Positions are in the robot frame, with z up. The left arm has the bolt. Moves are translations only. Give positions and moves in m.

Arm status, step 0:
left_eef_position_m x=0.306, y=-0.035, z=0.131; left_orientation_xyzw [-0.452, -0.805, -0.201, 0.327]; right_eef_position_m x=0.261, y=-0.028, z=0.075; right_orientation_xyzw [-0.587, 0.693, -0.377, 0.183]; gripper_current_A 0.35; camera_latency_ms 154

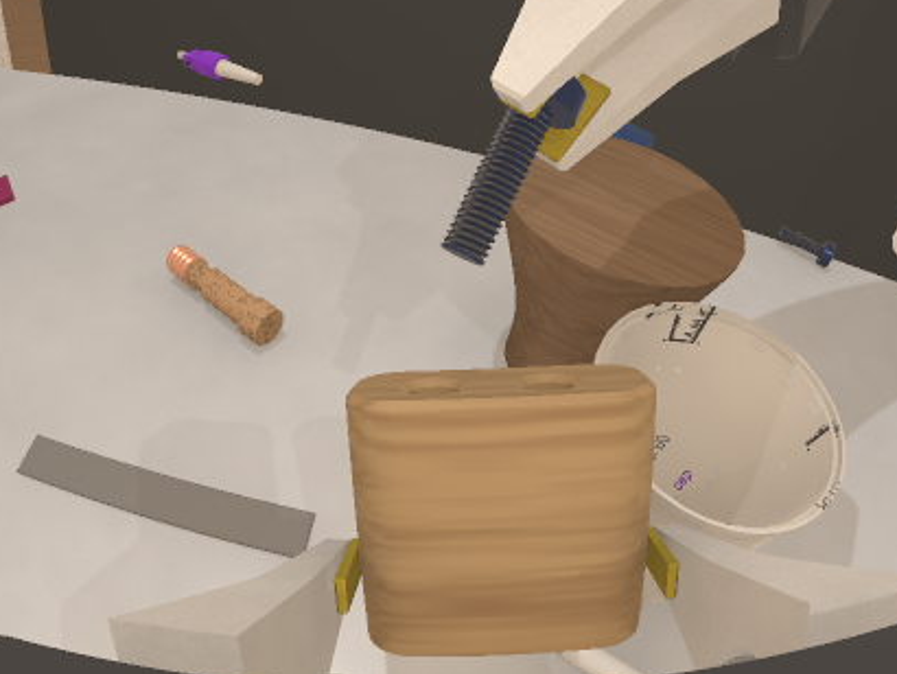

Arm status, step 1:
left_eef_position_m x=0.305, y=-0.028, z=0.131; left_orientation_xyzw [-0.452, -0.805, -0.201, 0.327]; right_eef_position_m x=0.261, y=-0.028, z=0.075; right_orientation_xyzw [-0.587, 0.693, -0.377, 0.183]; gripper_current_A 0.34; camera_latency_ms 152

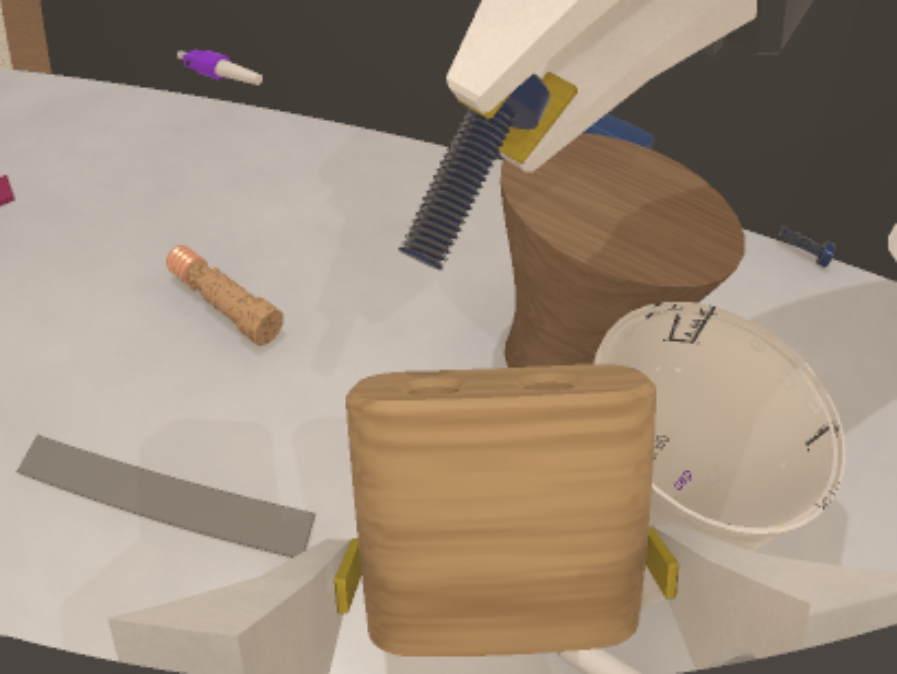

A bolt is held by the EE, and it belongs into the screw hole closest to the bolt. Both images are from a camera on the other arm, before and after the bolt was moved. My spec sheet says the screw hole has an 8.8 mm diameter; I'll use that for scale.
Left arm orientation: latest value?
[-0.452, -0.805, -0.201, 0.327]
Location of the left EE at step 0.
x=0.306, y=-0.035, z=0.131
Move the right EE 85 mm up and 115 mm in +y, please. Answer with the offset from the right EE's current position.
x=0.000, y=0.115, z=0.085
